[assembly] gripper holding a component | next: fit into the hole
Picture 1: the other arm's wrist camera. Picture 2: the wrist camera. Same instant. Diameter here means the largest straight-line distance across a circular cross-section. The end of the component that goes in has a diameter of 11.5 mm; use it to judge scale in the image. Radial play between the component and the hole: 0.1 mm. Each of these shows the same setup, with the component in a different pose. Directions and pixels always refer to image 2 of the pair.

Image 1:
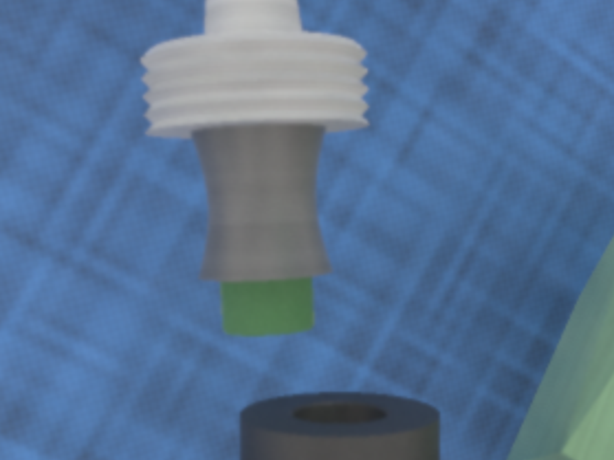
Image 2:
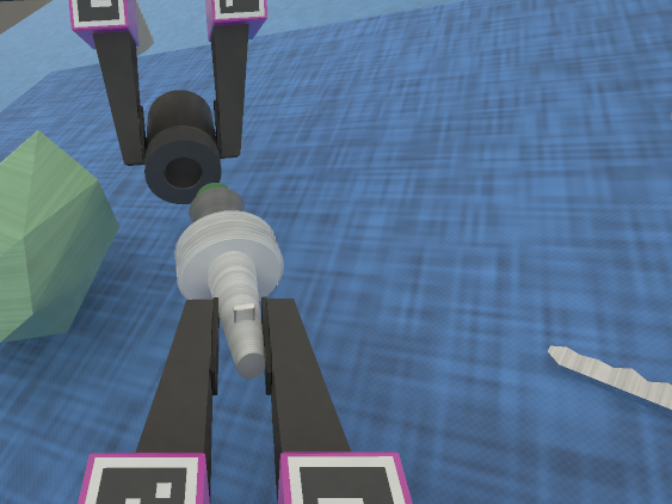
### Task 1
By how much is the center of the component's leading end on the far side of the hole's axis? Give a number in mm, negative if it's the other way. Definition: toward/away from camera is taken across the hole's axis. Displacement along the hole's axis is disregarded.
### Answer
+3
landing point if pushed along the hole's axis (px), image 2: (211, 179)
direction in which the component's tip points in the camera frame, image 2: [-0.15, -0.56, 0.82]

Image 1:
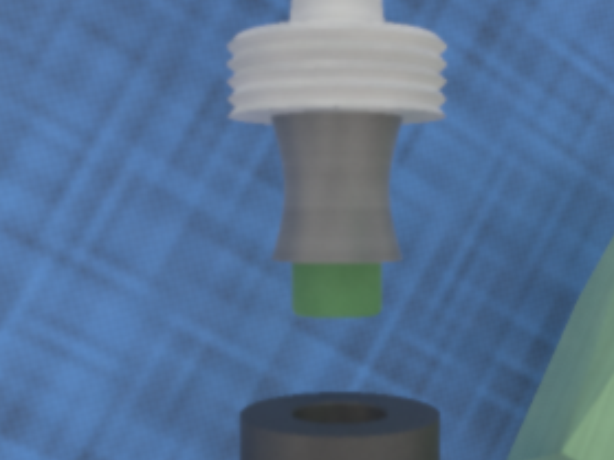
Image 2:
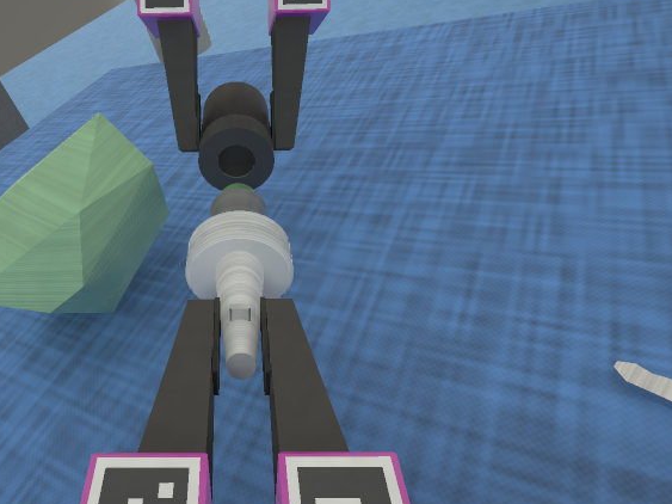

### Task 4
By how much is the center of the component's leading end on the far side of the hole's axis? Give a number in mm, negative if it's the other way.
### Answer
+6
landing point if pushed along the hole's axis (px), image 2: (237, 177)
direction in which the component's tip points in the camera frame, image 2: [0.01, -0.55, 0.83]

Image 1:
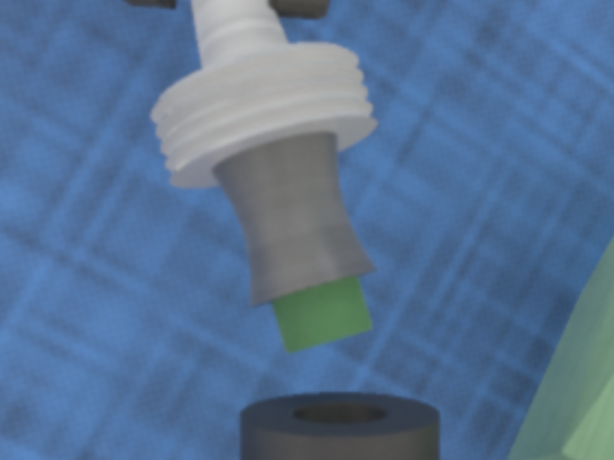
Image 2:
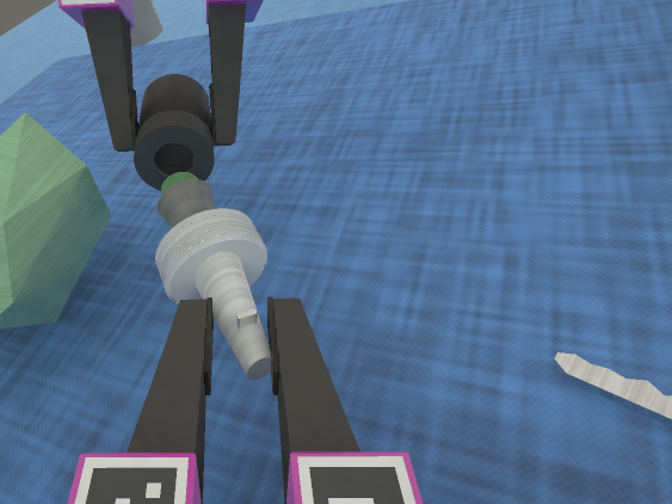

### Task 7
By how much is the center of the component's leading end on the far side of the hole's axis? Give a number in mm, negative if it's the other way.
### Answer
+4
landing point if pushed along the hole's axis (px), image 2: (179, 170)
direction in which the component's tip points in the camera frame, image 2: [-0.35, -0.64, 0.69]
